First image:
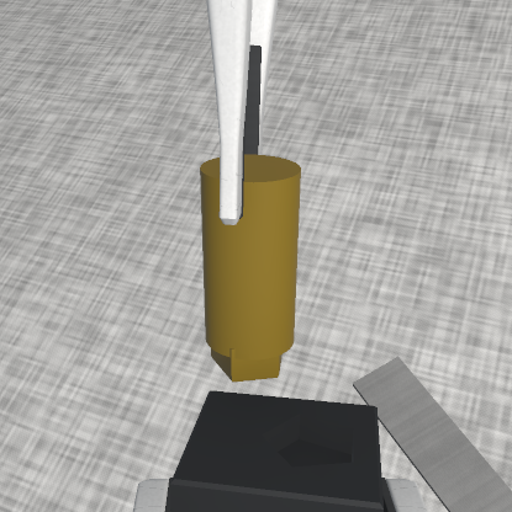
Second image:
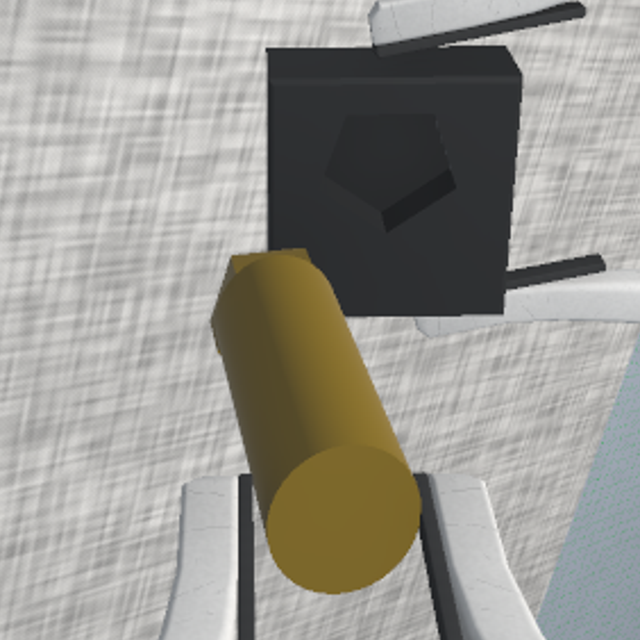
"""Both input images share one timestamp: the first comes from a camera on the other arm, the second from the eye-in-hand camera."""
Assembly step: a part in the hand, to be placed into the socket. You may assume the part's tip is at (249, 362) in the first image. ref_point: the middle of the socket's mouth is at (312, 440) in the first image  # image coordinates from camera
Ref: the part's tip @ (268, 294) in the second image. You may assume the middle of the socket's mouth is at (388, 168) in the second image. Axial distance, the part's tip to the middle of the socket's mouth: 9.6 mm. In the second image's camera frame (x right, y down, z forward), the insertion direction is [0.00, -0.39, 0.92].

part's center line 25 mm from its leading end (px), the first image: (249, 285)
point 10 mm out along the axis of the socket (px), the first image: (314, 405)
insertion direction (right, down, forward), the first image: [-0.01, 0.95, 0.32]
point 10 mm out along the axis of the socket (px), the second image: (395, 194)
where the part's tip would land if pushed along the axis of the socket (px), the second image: (266, 266)
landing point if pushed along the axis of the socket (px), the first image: (248, 391)
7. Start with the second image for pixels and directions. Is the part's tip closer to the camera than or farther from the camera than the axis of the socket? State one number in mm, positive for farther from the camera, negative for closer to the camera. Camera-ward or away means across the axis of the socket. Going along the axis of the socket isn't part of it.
16
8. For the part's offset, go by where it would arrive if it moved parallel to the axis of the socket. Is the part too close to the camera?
No.
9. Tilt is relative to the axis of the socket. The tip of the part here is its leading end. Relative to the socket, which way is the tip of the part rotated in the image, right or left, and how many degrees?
Left, 9 degrees
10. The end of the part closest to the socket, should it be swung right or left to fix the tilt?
It should be swung right.
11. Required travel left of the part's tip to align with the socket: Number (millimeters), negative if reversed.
-24
